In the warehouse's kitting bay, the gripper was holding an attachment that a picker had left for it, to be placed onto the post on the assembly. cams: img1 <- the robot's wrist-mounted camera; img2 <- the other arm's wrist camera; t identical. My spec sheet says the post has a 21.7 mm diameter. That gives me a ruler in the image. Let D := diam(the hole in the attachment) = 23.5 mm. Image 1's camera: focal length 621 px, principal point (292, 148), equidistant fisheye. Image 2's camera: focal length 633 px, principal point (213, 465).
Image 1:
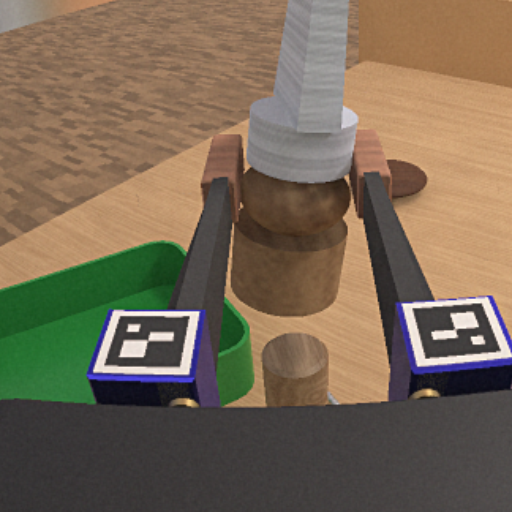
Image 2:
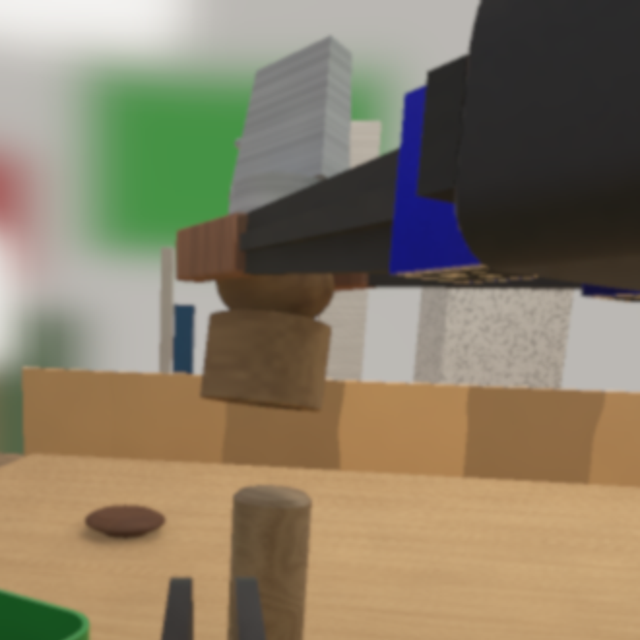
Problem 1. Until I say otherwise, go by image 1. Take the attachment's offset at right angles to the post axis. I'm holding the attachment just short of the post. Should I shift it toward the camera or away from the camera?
I should shift it toward the camera.

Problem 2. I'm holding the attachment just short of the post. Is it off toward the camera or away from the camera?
It's off away from the camera.

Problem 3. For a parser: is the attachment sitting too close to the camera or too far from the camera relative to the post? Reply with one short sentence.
It is too far from the camera.

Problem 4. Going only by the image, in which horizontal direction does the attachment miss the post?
Leftward

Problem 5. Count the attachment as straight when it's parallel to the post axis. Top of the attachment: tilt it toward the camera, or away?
Toward

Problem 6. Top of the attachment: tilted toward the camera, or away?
Away

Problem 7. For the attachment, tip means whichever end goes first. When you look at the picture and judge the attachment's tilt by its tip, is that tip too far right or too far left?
The tip is too far left.

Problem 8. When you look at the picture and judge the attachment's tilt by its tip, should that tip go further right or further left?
The tip should go further right.

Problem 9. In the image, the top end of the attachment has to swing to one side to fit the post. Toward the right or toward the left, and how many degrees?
Toward the left, 8.0°
